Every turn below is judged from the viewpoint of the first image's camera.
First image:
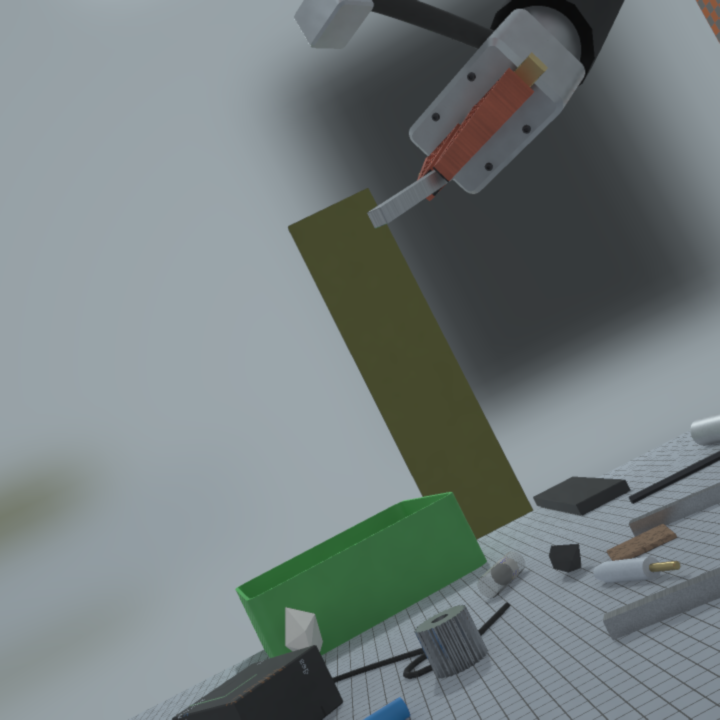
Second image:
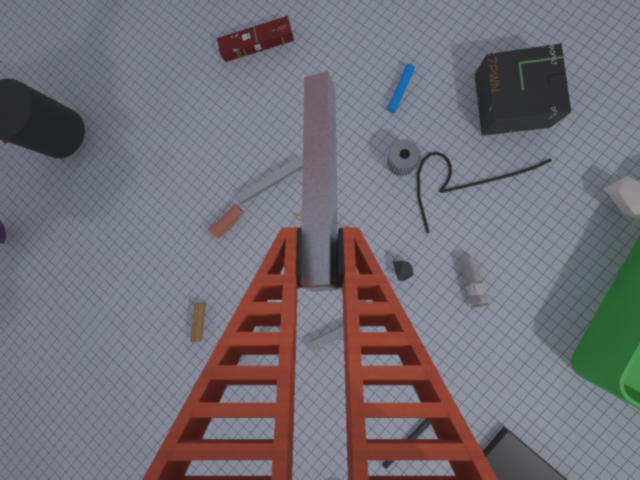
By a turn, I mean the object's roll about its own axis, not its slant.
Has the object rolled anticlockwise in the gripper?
No
